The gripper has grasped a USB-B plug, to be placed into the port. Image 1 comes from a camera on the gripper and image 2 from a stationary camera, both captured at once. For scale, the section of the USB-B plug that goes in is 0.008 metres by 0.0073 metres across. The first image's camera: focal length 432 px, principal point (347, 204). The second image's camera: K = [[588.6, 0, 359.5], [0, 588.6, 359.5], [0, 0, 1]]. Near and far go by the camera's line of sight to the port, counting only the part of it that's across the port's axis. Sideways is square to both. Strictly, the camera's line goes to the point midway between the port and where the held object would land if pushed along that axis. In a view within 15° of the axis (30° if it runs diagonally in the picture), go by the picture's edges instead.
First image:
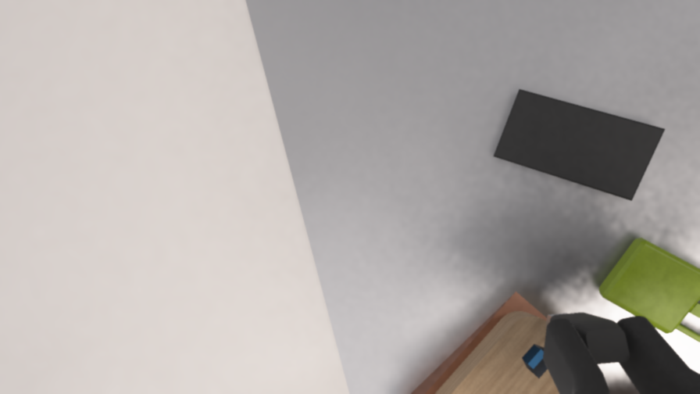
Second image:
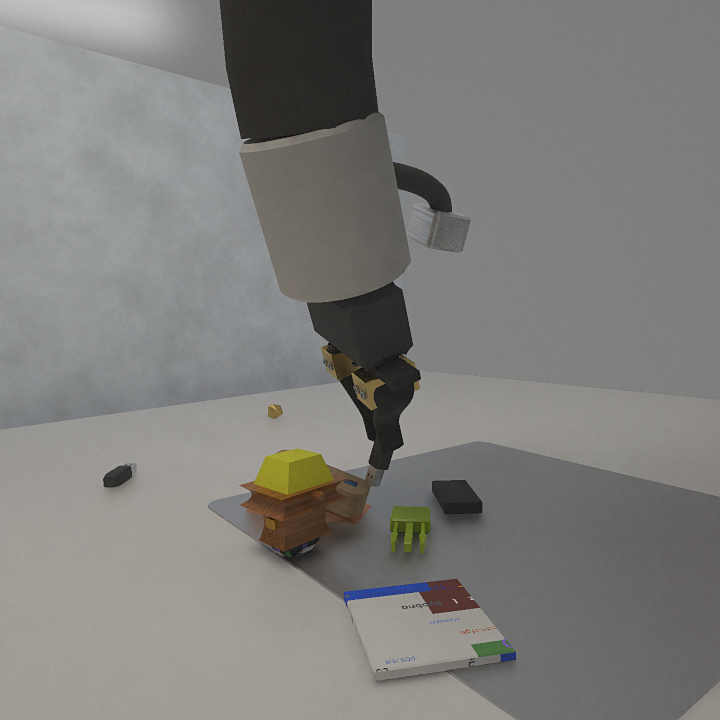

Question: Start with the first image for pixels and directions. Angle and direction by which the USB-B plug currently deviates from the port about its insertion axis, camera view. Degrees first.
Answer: 41° clockwise
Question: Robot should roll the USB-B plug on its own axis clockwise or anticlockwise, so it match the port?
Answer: anticlockwise
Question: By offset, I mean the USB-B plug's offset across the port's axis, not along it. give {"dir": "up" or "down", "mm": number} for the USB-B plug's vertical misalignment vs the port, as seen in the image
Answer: {"dir": "up", "mm": 12.8}
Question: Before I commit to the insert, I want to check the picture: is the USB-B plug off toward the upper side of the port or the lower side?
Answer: It's off toward the upper side in the picture.
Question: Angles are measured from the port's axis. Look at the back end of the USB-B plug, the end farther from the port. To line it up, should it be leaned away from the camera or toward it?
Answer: Away
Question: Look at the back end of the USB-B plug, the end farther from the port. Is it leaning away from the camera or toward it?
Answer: Toward it
